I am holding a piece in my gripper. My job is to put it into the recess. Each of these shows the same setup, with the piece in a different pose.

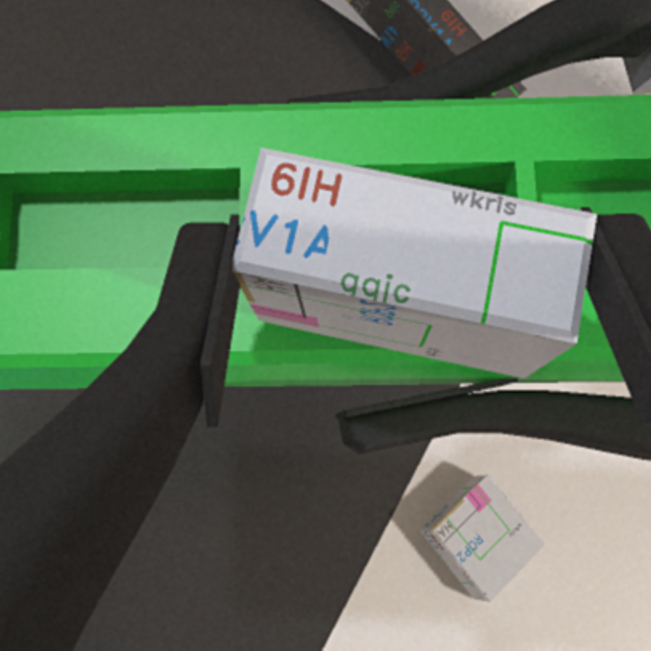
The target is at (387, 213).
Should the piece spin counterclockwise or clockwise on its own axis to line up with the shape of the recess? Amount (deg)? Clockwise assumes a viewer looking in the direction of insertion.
counterclockwise, 13.1°
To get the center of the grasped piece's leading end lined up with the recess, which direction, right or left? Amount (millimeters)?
left, 1.2 mm
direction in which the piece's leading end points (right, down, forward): [0.05, 0.27, 0.96]

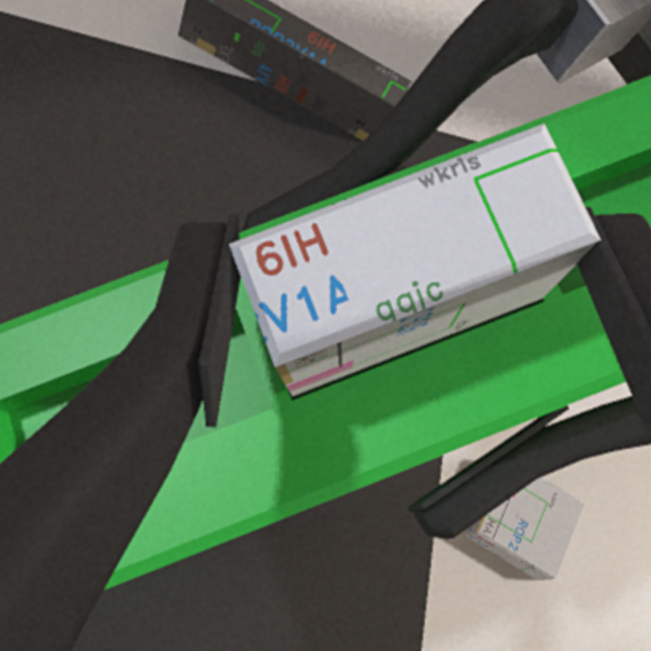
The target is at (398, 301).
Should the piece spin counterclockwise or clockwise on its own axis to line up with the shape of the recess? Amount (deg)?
0.0°
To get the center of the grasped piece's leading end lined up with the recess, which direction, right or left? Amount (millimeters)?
0.0 mm
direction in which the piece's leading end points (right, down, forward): [0.05, 0.27, 0.96]

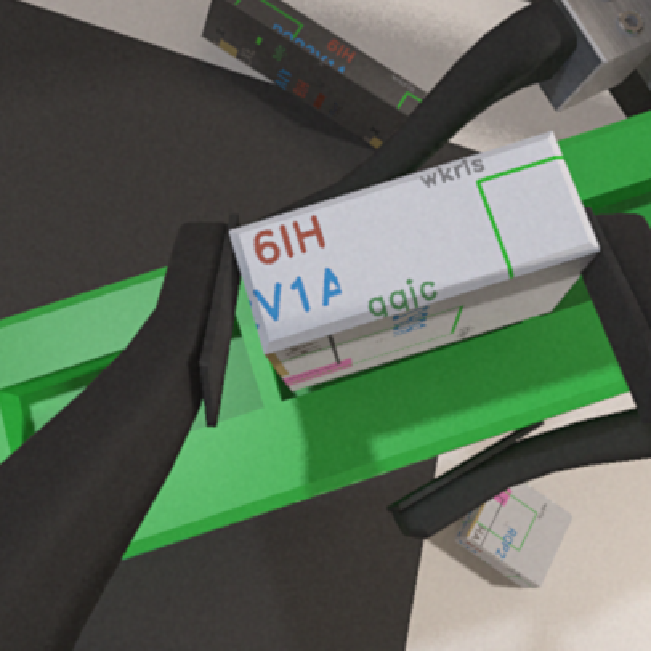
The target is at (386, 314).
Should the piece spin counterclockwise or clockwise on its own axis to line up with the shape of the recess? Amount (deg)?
counterclockwise, 1.1°
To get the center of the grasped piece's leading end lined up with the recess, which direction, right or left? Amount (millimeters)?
left, 2.2 mm
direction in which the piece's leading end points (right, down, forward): [0.08, 0.29, 0.95]

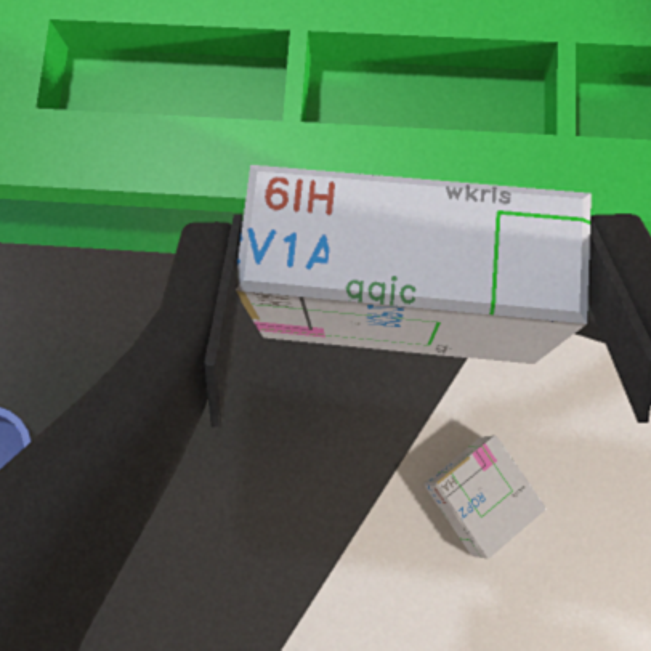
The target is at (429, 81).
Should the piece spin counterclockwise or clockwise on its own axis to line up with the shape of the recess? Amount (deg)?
counterclockwise, 1.9°
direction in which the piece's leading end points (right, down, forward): [0.06, 0.27, 0.96]

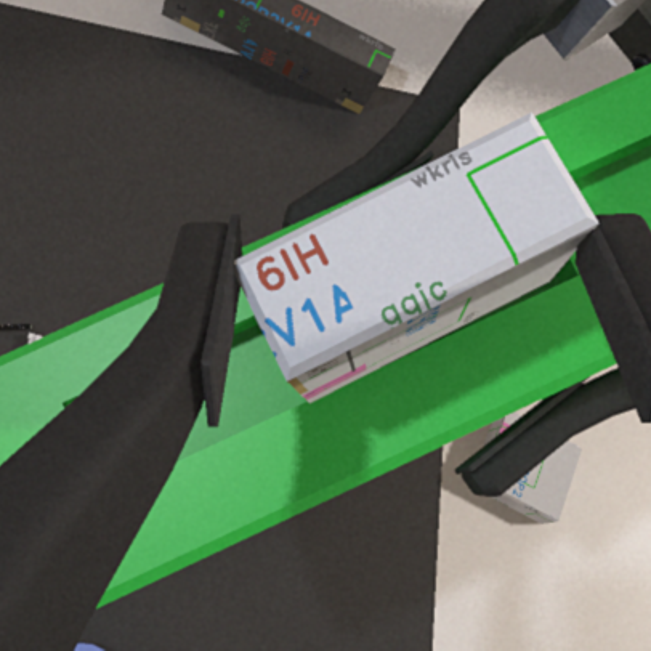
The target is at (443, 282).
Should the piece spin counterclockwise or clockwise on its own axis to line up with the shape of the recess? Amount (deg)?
clockwise, 2.0°
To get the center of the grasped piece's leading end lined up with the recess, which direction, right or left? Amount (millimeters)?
right, 6.3 mm
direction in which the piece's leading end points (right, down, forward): [0.08, 0.25, 0.96]

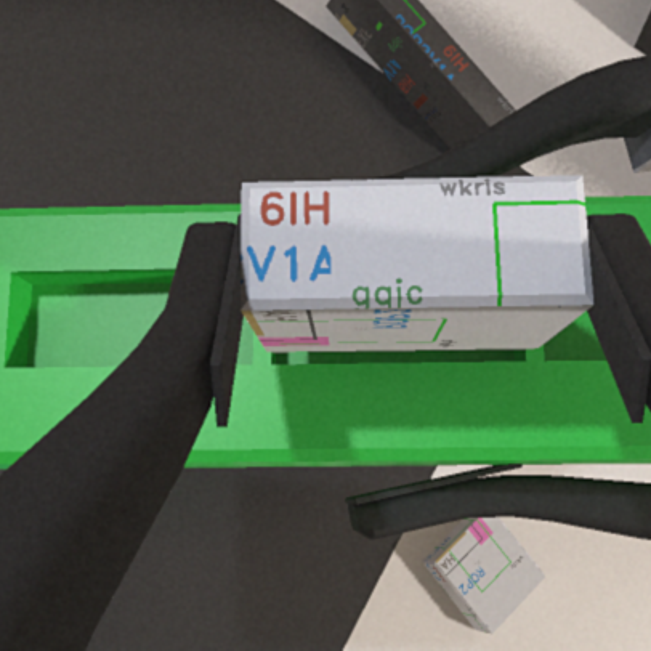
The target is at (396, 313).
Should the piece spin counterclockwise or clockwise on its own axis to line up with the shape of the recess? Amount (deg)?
0.0°
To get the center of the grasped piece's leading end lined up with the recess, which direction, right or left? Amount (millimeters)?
0.0 mm
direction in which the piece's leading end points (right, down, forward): [0.05, 0.27, 0.96]
